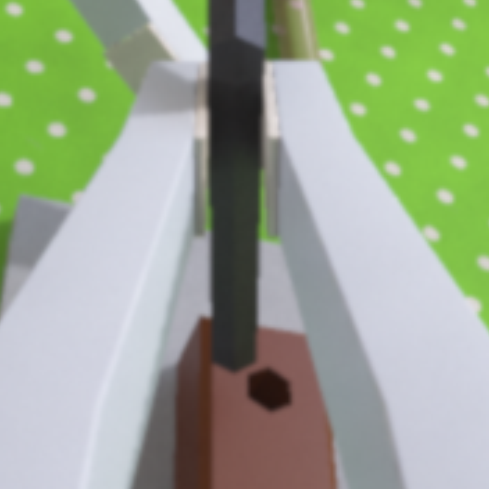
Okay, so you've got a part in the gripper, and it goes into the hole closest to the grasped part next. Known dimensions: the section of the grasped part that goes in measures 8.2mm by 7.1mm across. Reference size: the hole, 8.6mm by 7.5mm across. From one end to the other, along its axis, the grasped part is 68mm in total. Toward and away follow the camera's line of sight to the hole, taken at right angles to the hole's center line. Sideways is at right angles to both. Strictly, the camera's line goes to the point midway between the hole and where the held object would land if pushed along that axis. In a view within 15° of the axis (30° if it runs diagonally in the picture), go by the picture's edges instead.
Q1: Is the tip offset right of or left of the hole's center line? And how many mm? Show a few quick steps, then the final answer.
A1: Tip at (234, 353), hole at (269, 389)
Gap along the axis ≈ 7.5 mm
Pushed straight in, it lands at (220, 379)
Its miss has a component of 47.8 px left
Scale that way ≈ 6.24 px/mm
Offset = 47.8 / 6.24 = 7.7 mm
=> Left, 7.7 mm

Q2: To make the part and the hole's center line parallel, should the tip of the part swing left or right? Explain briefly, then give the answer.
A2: Tip at (234, 353)
50 mm back along its center line: (235, 121)
If it were straight, that would be at (347, 139)
The difference has a component of 105.4 px left
At about 7.63 px/mm, that's 105.4 / 7.63 = 13.8 mm
Its top leans asin(13.8 / 50) = 16° that way, so its tip points right
=> Left

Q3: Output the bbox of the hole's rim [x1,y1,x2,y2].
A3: [247, 367, 291, 411]
